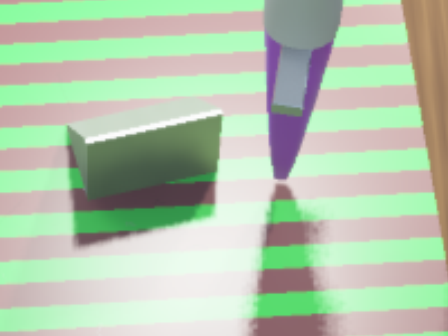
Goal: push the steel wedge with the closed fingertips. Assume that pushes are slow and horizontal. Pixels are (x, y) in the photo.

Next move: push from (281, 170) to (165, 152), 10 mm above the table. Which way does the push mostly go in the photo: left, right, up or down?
left

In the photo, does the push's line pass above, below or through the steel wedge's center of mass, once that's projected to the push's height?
Through it

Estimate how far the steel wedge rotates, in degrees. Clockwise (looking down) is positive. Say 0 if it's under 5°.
0
